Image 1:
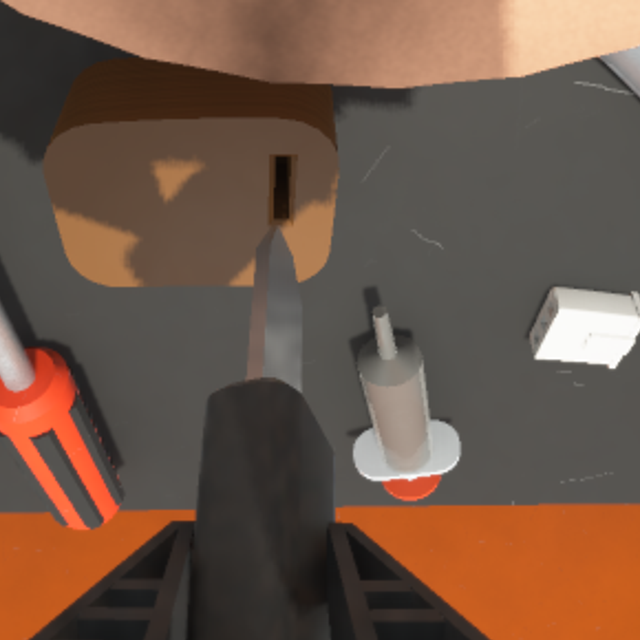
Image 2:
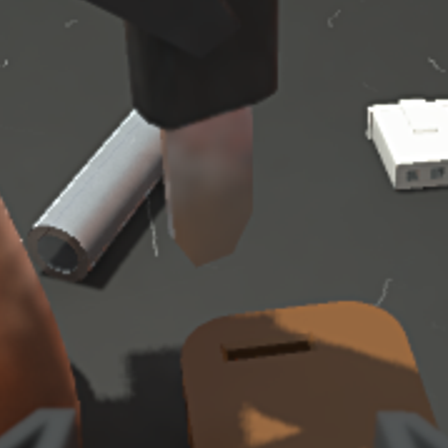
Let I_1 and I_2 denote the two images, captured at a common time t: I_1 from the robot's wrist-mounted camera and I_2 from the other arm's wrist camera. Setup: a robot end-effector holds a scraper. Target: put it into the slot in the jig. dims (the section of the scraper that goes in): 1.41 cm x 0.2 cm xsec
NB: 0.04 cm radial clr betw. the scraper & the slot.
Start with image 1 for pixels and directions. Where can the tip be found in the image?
[282, 241]

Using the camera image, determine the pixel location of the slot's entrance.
[282, 191]

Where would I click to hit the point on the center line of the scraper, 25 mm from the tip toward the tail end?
[276, 379]

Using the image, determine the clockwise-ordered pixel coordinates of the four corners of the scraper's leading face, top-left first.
[271, 226], [278, 224], [292, 255], [286, 257]

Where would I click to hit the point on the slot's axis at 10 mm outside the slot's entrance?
[282, 229]

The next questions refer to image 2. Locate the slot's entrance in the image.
[268, 346]

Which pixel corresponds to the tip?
[213, 258]

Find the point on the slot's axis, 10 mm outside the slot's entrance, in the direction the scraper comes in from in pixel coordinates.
[267, 306]

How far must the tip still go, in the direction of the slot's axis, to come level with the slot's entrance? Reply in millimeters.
22.4 mm

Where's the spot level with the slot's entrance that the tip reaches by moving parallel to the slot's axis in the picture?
[219, 354]

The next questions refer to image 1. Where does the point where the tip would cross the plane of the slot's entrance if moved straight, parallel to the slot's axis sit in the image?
[282, 152]

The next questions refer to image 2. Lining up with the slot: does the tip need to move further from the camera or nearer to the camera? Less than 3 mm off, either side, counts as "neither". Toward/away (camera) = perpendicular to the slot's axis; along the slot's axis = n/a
neither

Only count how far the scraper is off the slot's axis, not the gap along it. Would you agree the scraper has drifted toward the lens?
Yes

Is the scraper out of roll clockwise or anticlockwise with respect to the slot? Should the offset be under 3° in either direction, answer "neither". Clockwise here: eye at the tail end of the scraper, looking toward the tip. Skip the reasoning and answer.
Anticlockwise

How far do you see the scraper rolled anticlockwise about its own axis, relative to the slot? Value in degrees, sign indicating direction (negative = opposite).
20

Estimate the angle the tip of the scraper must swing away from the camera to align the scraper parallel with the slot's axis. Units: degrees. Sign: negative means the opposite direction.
-2

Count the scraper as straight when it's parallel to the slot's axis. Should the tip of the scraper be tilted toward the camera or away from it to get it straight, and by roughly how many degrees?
Toward the camera, 2°

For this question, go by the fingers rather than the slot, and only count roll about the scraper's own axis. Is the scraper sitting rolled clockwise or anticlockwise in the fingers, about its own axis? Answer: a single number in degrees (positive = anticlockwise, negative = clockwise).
20
